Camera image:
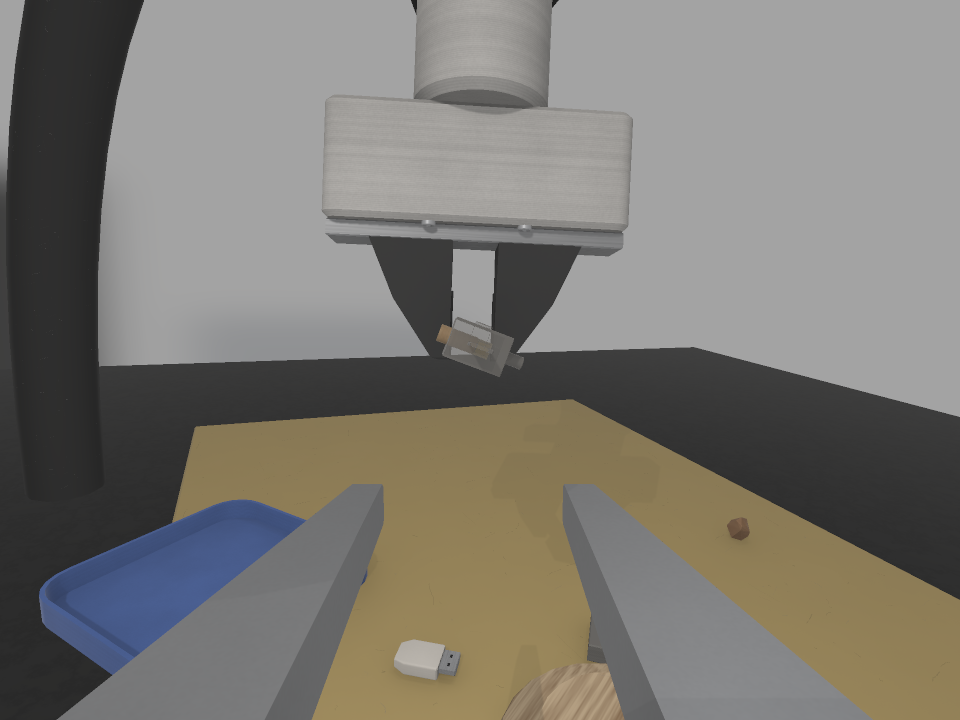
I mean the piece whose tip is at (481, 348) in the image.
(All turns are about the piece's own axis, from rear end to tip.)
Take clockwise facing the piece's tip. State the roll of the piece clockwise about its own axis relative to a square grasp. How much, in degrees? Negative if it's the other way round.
19
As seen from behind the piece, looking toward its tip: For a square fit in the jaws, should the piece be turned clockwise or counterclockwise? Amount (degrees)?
clockwise, 19 degrees
